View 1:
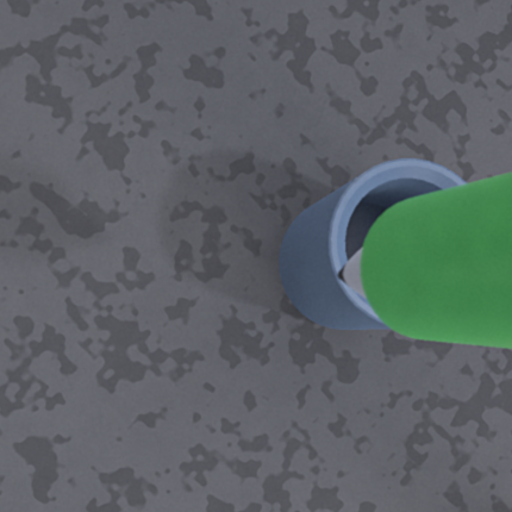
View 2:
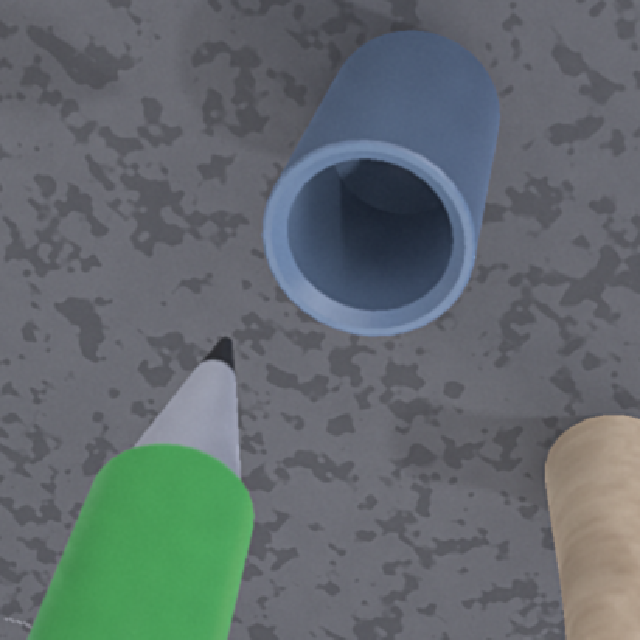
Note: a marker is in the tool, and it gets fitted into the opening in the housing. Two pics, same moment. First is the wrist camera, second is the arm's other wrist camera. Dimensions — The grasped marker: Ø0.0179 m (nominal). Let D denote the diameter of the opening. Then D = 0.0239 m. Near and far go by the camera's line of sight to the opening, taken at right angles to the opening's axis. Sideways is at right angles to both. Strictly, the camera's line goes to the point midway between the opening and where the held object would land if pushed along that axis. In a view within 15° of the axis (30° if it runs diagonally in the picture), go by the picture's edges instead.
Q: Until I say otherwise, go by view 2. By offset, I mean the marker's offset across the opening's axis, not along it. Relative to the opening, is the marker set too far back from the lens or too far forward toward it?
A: Too far back from the lens, 13.2 mm.

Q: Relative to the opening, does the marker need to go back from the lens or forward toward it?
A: Forward toward the lens, 13.2 mm.

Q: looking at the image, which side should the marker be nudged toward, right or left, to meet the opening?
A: right

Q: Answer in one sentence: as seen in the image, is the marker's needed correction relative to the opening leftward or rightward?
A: Its needed correction is rightward.

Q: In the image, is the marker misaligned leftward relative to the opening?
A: Yes

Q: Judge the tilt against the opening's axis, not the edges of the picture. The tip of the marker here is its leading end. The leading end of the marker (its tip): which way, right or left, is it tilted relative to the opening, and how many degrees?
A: Left, 5°
